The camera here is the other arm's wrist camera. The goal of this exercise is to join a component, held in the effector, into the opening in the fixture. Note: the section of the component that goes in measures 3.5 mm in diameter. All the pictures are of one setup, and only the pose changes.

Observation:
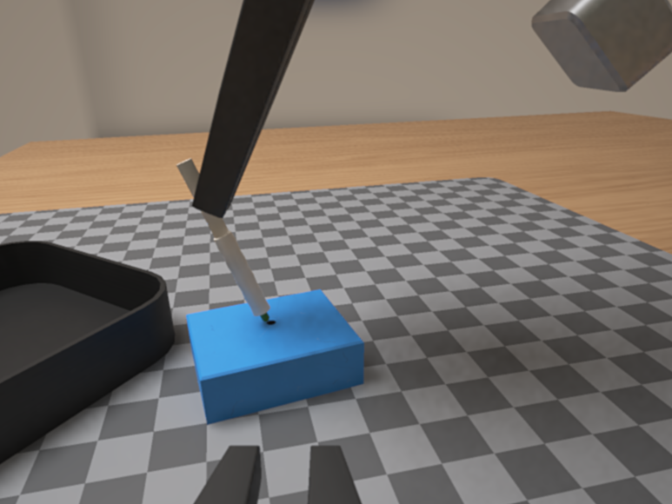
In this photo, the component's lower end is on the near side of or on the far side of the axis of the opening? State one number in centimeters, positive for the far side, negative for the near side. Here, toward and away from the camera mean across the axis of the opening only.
-0.12
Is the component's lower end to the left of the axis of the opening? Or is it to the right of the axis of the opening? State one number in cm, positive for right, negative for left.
-0.19
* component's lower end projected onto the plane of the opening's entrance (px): (267, 324)

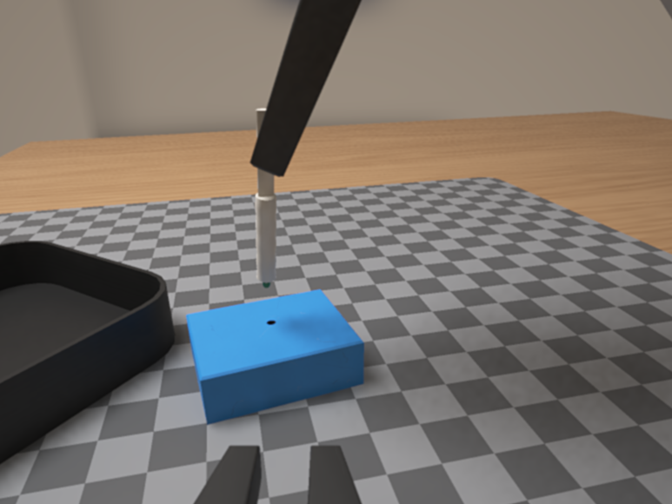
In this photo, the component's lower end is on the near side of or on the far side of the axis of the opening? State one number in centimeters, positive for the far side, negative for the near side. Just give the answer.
-0.10
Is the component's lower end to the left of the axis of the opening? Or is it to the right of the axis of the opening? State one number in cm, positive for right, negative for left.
-0.08
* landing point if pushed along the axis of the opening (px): (269, 323)

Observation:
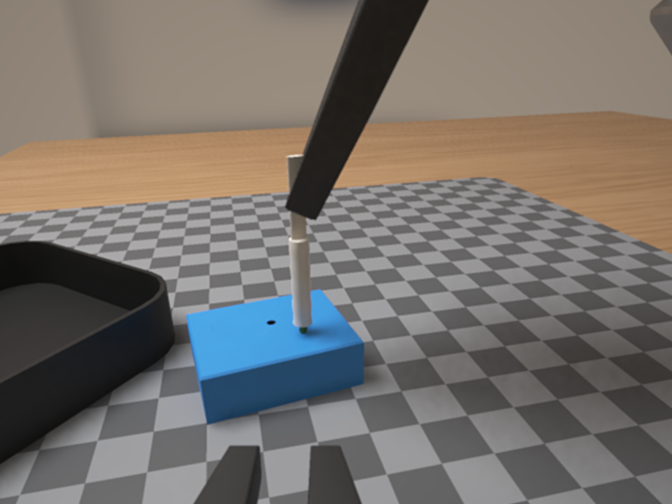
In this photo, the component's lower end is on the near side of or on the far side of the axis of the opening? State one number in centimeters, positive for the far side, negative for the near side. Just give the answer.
-1.07
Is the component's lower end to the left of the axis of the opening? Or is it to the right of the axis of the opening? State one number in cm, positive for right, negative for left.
1.38
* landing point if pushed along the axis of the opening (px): (303, 332)

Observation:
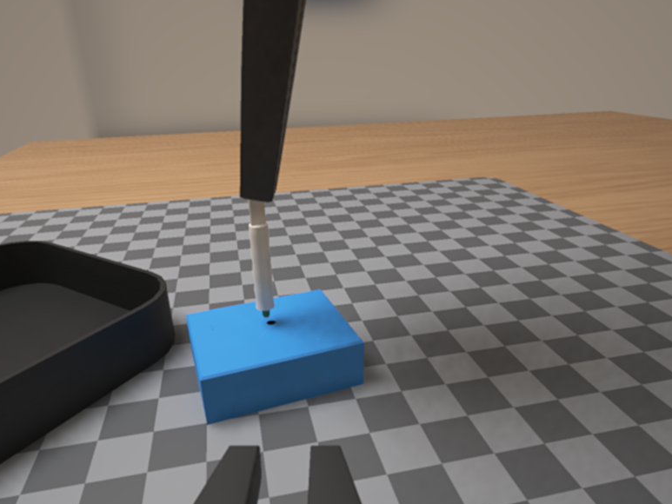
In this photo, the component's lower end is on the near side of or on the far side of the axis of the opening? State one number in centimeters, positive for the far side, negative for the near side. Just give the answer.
-0.02
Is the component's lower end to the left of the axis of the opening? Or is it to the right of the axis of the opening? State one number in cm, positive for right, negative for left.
-0.19
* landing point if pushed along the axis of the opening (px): (266, 323)

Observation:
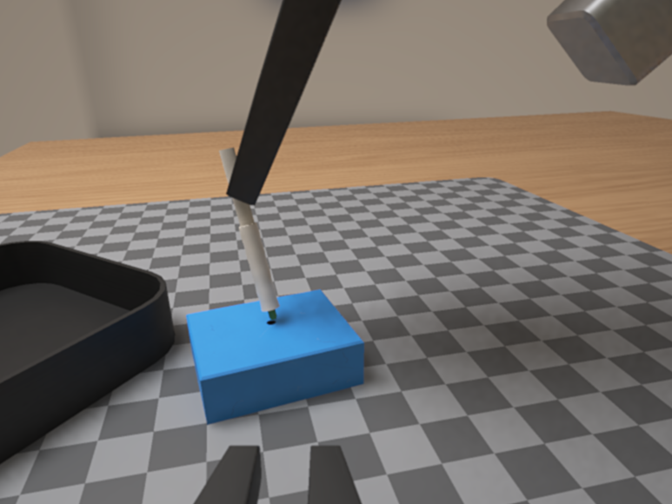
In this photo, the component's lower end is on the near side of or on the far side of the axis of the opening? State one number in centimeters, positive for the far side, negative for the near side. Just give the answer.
-0.11
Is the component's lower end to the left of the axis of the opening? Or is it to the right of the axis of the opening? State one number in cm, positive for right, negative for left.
0.12
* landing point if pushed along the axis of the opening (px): (274, 323)

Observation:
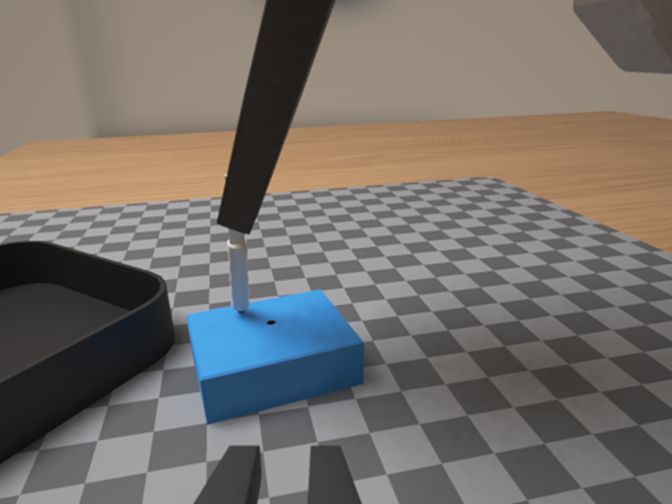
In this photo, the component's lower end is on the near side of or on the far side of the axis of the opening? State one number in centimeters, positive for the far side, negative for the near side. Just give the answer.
1.24
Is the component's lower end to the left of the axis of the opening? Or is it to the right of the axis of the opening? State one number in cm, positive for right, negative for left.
-1.32
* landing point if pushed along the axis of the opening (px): (240, 312)

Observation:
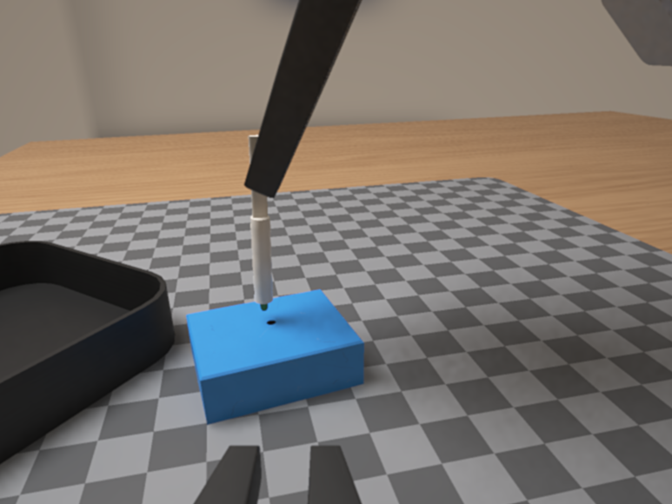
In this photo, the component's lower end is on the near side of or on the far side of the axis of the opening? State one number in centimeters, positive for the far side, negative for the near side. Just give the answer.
0.12
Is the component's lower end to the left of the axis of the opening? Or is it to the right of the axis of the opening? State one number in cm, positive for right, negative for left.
-0.26
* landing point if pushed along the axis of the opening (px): (265, 321)

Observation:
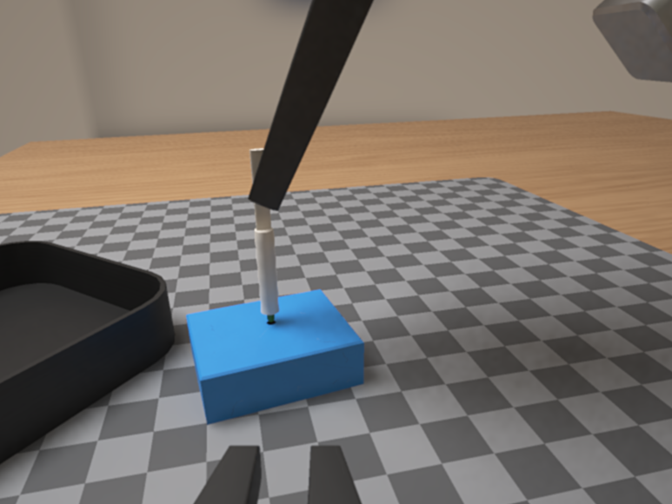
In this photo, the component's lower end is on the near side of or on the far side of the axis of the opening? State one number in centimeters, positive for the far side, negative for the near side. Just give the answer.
0.00
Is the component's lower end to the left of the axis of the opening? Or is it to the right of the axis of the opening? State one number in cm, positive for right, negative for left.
0.00
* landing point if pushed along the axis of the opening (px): (271, 322)
